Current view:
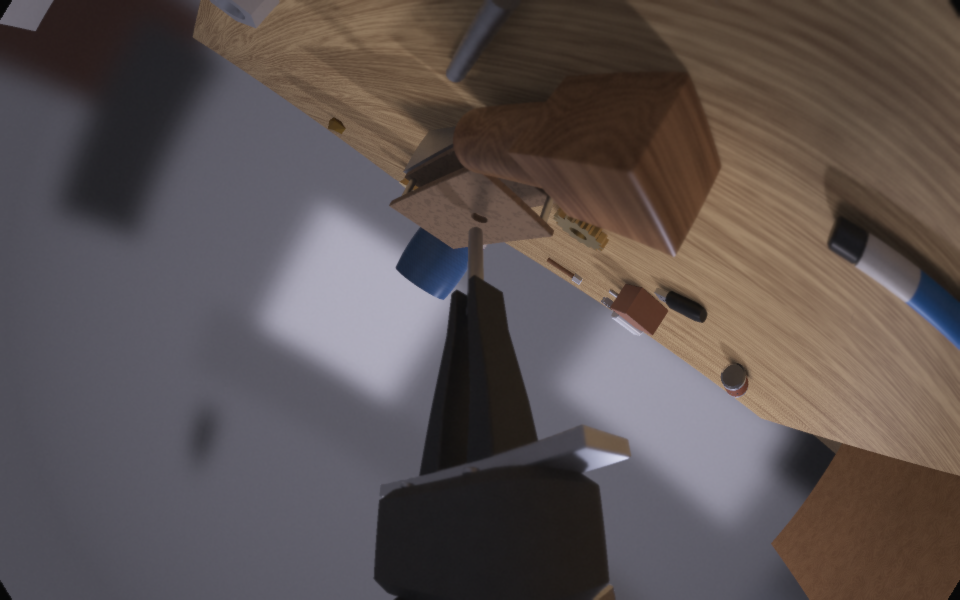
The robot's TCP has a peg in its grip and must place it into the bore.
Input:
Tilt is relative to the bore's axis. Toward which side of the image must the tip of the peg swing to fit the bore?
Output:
Right
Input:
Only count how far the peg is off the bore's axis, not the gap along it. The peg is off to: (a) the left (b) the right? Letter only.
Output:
b
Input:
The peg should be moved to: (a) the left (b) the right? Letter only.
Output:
a
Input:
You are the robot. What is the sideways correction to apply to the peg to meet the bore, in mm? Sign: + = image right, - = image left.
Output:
-1.4 mm
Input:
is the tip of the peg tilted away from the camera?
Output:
yes
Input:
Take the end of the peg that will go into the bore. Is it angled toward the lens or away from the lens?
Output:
Away from the lens
